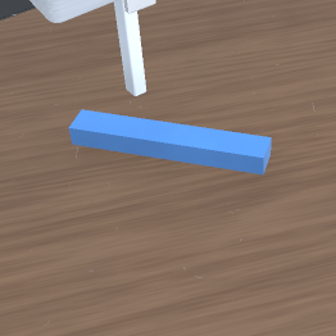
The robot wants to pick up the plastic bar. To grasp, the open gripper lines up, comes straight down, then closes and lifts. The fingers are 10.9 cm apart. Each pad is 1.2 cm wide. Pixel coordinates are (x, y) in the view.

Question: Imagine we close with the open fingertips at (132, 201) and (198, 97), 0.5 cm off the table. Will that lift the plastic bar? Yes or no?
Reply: Yes
